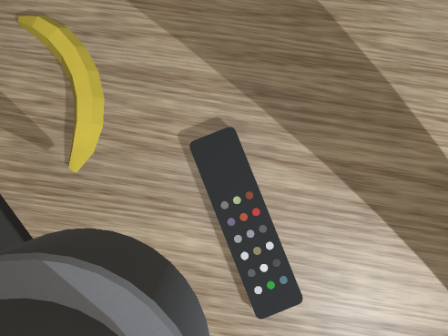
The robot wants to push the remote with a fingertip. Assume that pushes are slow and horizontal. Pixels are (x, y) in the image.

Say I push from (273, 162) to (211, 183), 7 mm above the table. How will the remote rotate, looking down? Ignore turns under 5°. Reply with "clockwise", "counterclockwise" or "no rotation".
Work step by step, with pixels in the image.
In the image, it goes mostly left.
The center of mass is at (244, 219).
The push's line passes above the center of mass.
Pushing left, above the center of mass, turns it counterclockwise.
Answer: counterclockwise
